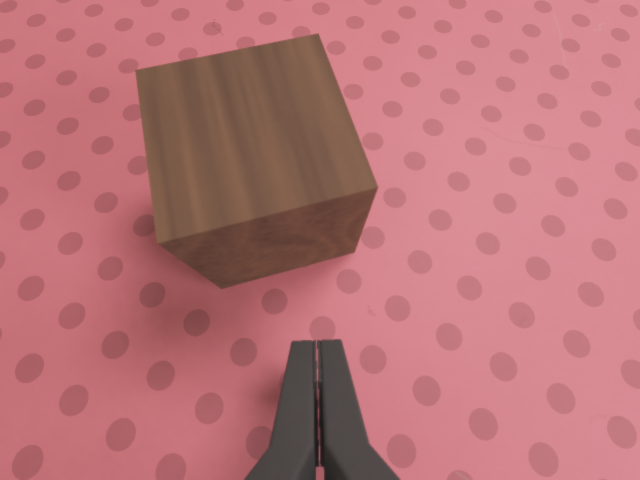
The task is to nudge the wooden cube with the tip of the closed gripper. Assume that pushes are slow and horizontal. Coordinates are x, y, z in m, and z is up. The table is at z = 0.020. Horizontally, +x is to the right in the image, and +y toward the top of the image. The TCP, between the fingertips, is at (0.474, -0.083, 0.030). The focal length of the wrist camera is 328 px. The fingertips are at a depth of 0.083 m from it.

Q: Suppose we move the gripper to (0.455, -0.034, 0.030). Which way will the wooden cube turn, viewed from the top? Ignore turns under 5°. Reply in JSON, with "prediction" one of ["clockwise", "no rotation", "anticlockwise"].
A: {"prediction": "clockwise"}
